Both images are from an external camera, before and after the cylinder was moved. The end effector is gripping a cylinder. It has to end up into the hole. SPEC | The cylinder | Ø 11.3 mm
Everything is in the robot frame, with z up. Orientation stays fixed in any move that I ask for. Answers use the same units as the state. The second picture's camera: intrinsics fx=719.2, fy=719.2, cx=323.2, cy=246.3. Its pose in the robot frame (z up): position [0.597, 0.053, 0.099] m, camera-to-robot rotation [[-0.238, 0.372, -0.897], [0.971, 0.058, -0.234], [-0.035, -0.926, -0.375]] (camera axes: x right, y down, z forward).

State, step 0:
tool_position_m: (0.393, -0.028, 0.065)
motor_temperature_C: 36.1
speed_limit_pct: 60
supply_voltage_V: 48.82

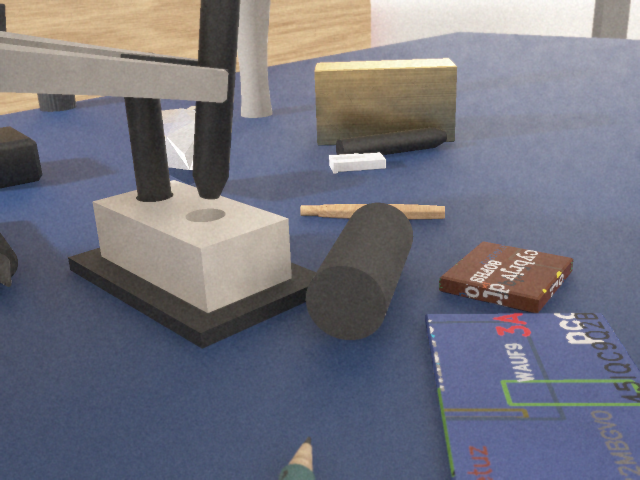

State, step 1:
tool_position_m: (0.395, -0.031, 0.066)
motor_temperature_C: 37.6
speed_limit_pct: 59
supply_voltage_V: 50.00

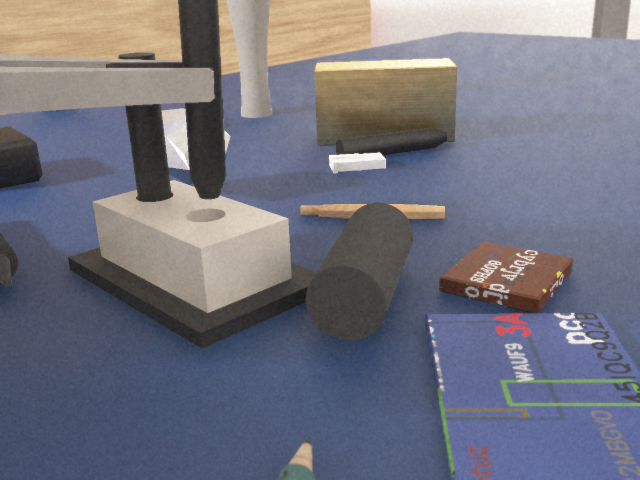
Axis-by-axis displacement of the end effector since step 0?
(0.002, -0.003, 0.001)
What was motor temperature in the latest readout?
37.6 C
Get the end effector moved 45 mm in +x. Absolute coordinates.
(0.440, -0.031, 0.066)
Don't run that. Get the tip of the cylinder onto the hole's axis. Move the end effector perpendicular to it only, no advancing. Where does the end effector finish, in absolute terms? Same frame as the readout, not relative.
(0.399, -0.031, 0.066)
